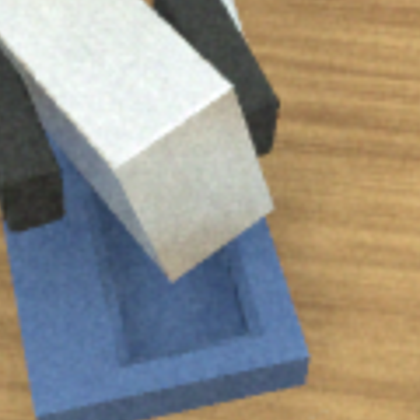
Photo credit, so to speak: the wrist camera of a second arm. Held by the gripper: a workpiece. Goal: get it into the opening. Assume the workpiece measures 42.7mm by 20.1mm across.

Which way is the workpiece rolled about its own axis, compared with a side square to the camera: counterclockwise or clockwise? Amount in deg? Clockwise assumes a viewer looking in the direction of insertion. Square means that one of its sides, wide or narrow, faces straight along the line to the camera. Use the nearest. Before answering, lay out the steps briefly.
Across its lower end, its midline runs from (107, 200) to (199, 136)
Square to the camera, that would run from (102, 192) to (205, 144)
So it's rolled about 13° counterclockwise
Final answer: counterclockwise, 13°
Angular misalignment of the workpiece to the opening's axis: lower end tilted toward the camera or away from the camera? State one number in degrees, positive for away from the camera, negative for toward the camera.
-2
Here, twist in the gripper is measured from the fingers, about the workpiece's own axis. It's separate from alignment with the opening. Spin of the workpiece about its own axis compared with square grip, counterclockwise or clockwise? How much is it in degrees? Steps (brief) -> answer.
Across its lower end, its midline runs from (107, 200) to (199, 136)
Square in the fingers, that would run from (102, 193) to (204, 142)
So it's rolled about 11° counterclockwise
Final answer: counterclockwise, 11°
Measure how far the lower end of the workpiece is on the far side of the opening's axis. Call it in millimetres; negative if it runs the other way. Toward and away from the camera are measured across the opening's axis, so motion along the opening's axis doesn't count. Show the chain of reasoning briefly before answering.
Lower end at (153, 168), opening at (162, 235)
Gap along the axis ≈ 16.2 mm
Pushed straight in, it lands at (157, 221)
Its miss has a component of 14.6 px away from the camera
Scale that way ≈ 4.68 px/mm
Offset = 14.6 / 4.68 = 3.1 mm
Final answer: 3.1
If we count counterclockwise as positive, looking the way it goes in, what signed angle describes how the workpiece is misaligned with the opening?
21°
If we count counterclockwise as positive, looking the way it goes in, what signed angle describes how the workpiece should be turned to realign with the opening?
-21°
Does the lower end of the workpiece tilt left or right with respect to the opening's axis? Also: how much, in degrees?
right, 13°
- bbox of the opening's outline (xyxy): [83, 130, 250, 354]
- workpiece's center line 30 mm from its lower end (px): (97, 48)
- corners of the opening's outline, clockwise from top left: (83, 151), (192, 130), (250, 328), (129, 354)
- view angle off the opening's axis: 33°
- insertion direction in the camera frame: [0.03, 0.55, 0.84]
